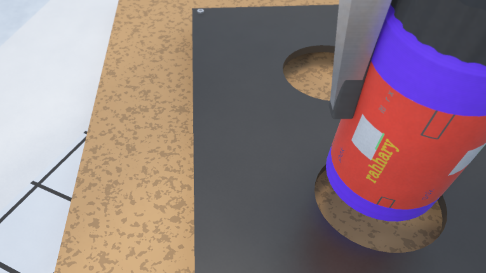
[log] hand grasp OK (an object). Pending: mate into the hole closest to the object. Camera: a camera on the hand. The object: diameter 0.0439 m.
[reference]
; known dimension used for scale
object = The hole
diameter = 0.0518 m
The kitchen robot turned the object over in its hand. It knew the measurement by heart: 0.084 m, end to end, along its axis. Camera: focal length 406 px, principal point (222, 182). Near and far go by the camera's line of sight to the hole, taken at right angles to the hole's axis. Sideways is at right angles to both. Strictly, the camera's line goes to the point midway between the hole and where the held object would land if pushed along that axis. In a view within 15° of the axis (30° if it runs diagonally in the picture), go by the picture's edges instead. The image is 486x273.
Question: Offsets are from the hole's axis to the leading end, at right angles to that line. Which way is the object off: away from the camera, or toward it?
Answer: away

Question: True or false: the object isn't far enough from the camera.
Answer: False

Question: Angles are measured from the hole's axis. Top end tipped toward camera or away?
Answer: toward

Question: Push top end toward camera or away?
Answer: away

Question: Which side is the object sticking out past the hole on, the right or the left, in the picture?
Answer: left

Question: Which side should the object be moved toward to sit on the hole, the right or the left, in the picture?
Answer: right

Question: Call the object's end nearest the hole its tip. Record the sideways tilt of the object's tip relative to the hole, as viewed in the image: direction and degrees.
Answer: Left, 4°

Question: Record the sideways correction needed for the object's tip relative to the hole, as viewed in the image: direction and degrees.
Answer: Right, 4°
